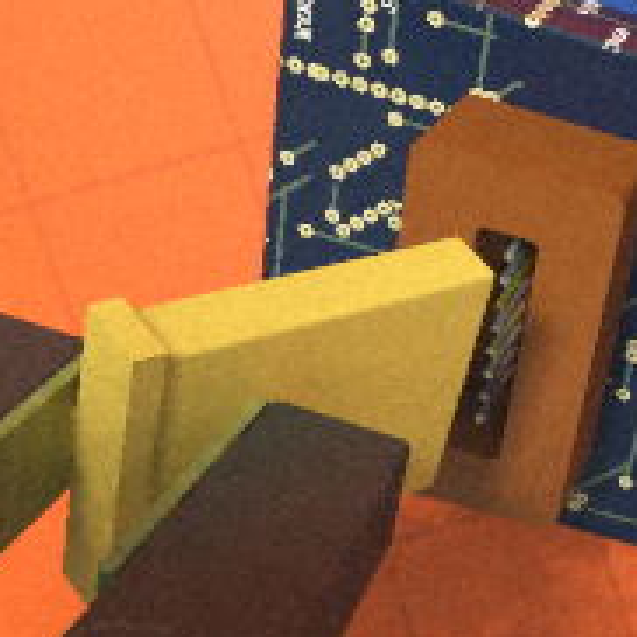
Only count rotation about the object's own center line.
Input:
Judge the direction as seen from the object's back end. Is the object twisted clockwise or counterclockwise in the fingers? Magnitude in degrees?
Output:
5° clockwise
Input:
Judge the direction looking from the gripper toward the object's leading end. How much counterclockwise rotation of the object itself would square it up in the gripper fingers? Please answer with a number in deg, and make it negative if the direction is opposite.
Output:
5
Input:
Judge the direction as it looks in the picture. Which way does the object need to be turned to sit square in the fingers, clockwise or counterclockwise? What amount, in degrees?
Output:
5° counterclockwise
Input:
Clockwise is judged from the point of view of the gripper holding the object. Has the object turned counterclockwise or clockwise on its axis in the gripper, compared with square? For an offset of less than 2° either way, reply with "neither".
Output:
clockwise
